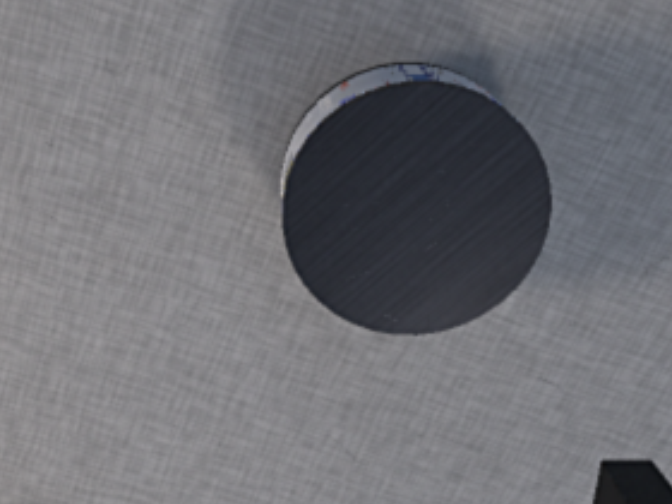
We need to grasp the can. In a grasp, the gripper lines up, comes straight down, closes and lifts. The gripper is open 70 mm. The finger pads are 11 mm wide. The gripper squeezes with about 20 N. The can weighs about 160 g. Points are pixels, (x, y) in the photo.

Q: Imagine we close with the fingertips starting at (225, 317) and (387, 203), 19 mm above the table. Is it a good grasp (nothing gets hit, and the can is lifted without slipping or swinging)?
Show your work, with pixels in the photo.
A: Way in: a finger hits the can at (403, 232).
Answer: No.
